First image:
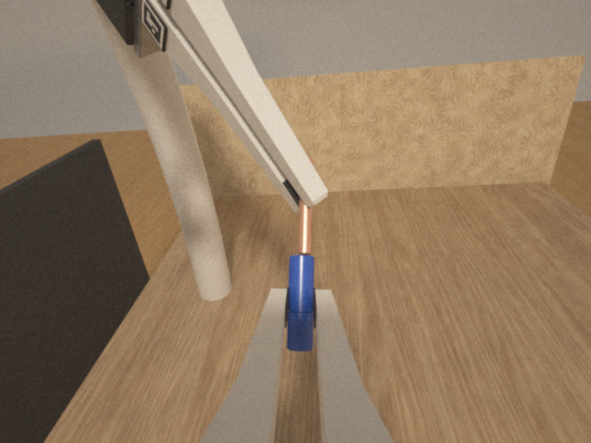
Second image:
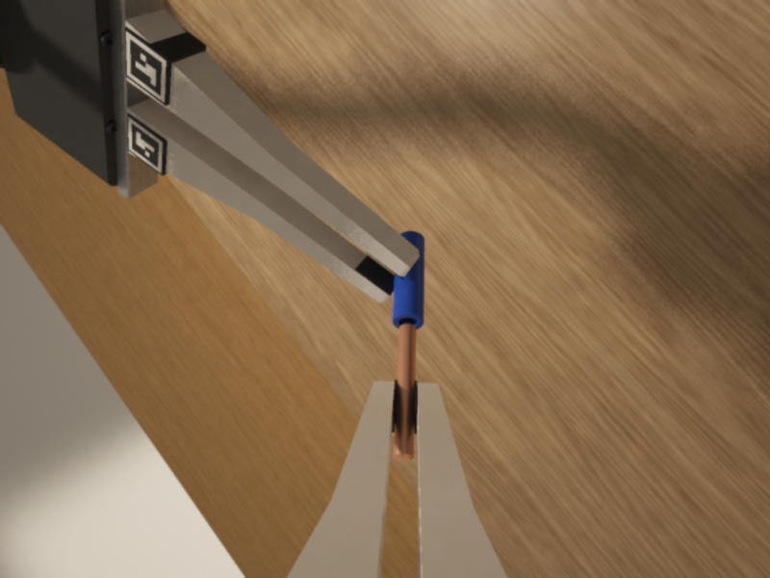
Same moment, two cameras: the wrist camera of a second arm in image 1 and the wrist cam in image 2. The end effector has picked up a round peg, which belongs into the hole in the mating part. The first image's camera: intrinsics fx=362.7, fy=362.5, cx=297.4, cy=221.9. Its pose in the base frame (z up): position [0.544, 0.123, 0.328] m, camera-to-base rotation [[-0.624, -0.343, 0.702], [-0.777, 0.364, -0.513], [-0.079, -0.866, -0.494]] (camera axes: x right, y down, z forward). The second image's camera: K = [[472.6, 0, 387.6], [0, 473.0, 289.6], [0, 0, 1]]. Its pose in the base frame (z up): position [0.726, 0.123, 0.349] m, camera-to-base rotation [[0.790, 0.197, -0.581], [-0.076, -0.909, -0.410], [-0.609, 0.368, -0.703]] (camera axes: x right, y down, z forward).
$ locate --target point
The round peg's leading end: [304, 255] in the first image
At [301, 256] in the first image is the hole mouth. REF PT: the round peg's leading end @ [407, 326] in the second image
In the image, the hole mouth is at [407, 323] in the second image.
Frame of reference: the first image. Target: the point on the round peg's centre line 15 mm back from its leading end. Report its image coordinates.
[305, 220]
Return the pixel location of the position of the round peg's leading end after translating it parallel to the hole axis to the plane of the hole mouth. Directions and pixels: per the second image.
[407, 324]
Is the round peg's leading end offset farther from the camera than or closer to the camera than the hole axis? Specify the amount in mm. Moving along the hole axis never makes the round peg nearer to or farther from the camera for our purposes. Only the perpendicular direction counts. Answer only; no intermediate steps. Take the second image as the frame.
Farther, 1.2 mm
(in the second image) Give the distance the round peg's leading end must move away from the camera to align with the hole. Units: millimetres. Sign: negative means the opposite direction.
-1.2
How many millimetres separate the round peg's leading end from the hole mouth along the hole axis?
0.6 mm
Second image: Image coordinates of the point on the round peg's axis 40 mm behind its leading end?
[403, 449]
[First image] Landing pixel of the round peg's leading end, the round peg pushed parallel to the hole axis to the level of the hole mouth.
[304, 256]
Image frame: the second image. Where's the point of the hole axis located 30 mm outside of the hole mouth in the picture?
[405, 410]
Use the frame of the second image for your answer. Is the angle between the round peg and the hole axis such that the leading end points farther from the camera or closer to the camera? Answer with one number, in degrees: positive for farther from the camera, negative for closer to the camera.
0
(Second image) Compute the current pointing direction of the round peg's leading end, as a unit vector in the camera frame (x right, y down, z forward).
[0.05, -0.80, 0.59]
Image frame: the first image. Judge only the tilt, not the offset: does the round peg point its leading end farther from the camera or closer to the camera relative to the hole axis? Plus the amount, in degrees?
0°
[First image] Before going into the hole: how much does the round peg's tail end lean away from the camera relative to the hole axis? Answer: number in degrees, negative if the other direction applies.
0
